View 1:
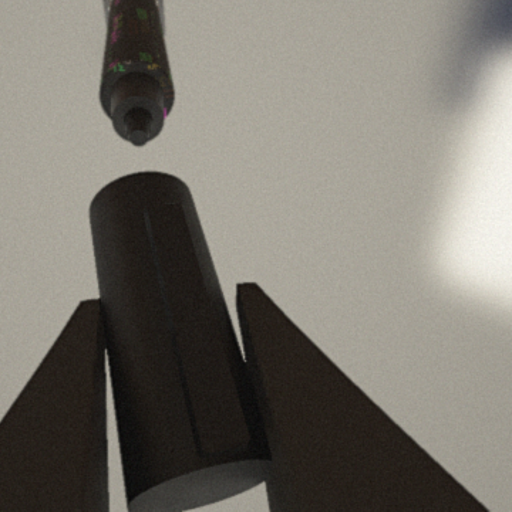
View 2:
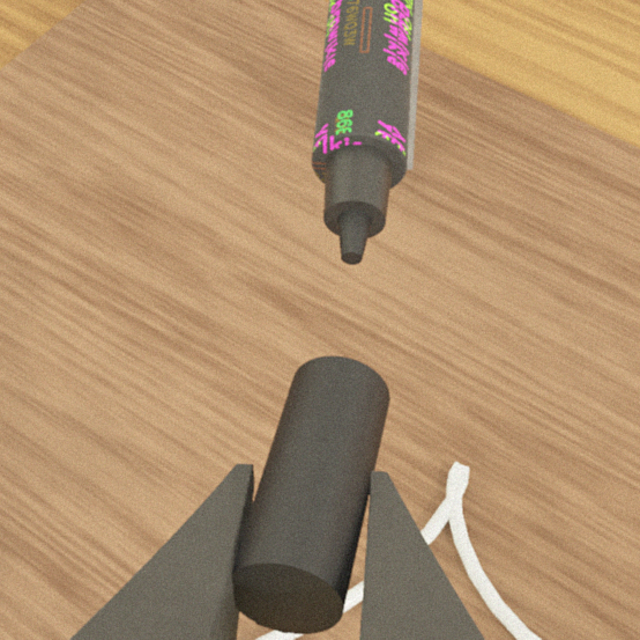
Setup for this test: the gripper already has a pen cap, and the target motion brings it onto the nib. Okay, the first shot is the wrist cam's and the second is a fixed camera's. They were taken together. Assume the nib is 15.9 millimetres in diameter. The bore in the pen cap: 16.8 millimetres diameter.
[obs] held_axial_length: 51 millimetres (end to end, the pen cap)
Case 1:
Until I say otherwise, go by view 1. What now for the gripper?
Tilt the pen cap's rear end 8° left and 14° toward the camera, pivoting on its leading end. Shift the pen cap 1.8 mm away from the camera. Then guide it straight on.

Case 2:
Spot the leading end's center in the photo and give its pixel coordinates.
[141, 206]

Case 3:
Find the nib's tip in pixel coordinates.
[138, 138]

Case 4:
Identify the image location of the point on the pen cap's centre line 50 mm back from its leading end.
[202, 483]

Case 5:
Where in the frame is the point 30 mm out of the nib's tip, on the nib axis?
[141, 206]

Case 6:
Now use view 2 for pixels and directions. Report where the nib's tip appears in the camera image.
[351, 258]

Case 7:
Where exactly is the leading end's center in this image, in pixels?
[341, 391]

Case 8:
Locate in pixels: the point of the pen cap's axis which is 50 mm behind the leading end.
[285, 596]

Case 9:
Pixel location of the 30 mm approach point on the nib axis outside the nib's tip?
[342, 375]

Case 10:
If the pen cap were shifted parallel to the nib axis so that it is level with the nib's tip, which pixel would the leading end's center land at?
[351, 263]

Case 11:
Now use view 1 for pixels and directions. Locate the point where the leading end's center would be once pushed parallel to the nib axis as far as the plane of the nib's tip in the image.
[138, 132]

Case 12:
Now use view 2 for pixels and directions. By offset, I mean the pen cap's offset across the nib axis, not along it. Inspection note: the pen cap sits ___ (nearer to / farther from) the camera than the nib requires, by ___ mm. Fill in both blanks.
Farther from, 1.8 mm

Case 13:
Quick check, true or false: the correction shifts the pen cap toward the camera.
True
